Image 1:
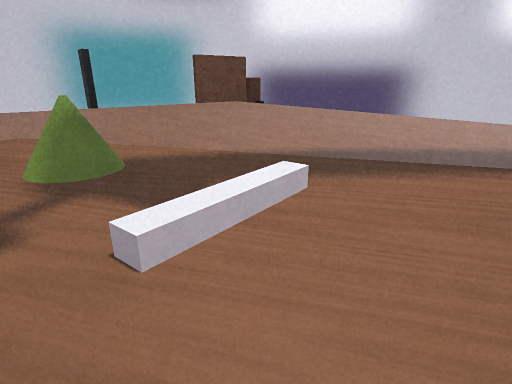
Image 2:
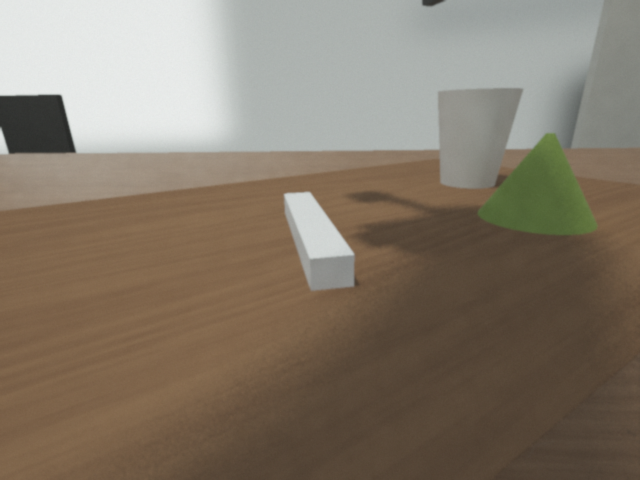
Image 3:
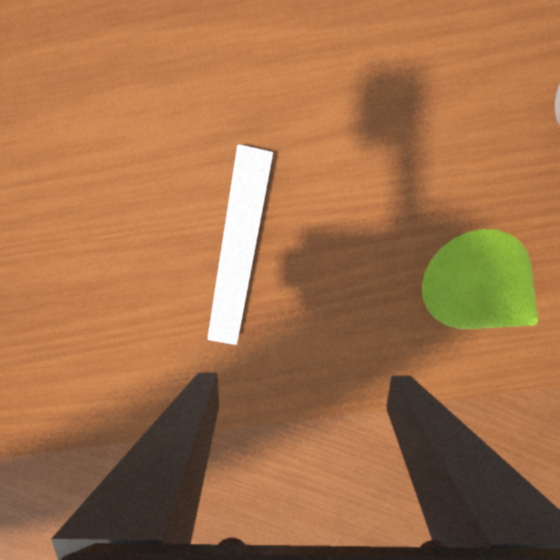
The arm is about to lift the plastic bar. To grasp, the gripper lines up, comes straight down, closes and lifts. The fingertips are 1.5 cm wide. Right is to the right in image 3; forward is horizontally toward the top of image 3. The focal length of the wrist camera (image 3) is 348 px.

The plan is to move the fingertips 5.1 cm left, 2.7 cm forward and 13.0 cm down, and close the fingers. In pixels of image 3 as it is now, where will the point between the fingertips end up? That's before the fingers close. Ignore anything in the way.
(217, 234)

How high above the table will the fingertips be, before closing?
0.4 cm

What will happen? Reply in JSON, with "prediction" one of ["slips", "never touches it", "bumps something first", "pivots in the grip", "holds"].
{"prediction": "holds"}

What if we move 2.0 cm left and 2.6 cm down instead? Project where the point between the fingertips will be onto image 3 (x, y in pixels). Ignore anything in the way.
(254, 350)

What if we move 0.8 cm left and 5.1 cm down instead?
(280, 323)

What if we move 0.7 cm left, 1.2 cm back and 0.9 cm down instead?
(283, 400)

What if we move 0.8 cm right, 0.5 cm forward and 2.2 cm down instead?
(319, 347)

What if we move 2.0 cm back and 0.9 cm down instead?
(301, 415)

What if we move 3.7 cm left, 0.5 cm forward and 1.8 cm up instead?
(189, 414)

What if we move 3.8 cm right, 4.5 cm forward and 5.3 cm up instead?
(544, 377)

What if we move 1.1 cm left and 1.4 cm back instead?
(273, 419)
